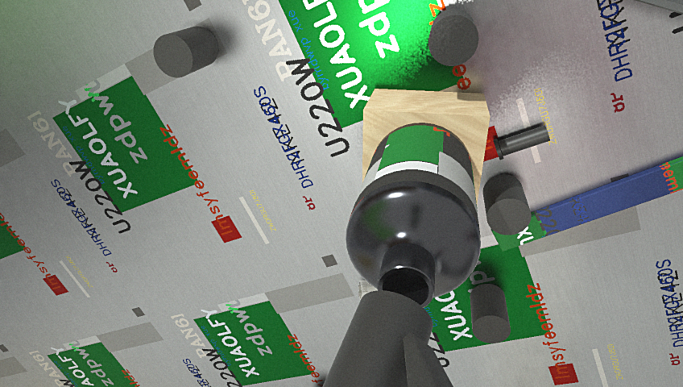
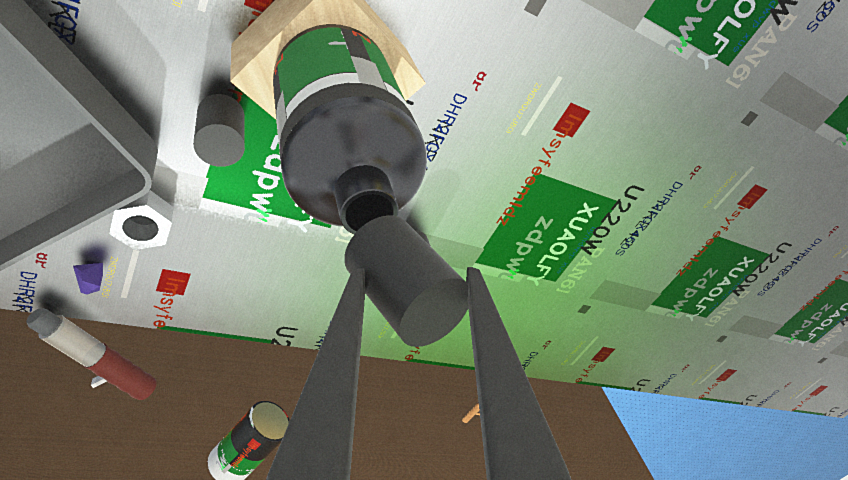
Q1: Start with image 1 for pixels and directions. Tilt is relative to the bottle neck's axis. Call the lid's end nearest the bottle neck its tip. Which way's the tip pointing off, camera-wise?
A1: Toward the camera.
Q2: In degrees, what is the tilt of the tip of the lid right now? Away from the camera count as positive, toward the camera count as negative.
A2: -16°
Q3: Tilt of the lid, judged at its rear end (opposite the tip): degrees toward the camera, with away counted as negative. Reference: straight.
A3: -16°
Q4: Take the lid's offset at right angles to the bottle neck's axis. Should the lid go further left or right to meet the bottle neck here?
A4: right
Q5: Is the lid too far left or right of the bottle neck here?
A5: left
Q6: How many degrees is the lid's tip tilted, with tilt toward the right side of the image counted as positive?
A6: 10°
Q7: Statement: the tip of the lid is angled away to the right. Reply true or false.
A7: true
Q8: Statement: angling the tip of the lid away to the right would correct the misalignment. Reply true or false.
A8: false
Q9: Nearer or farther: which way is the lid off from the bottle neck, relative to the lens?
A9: Nearer
